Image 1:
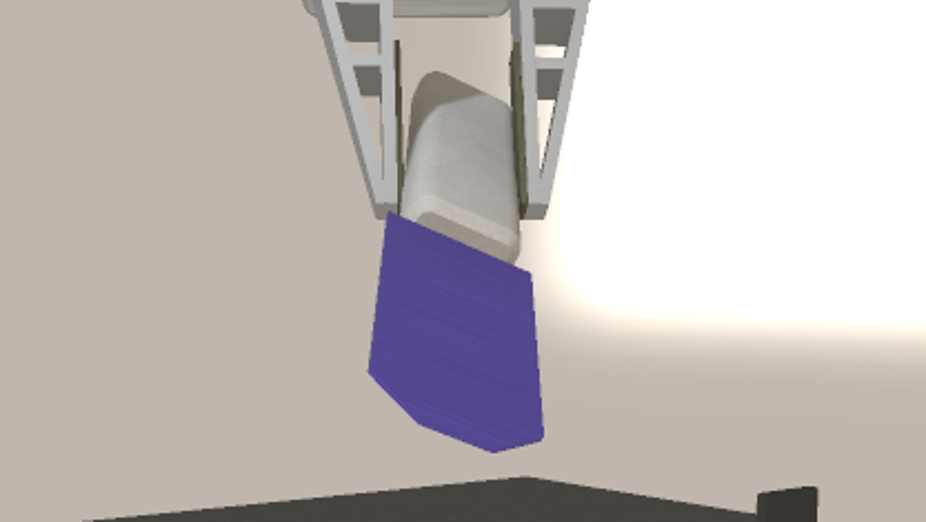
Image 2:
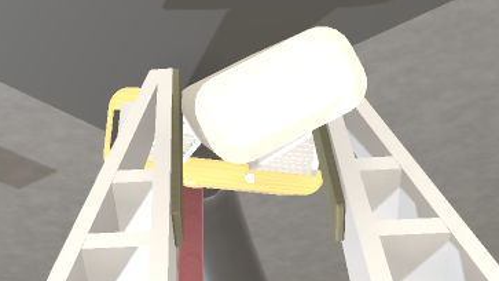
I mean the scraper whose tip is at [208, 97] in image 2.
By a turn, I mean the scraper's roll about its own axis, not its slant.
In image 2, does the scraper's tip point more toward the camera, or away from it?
away
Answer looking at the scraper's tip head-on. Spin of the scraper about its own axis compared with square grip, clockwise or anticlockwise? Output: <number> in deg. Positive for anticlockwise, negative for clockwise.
-23.1
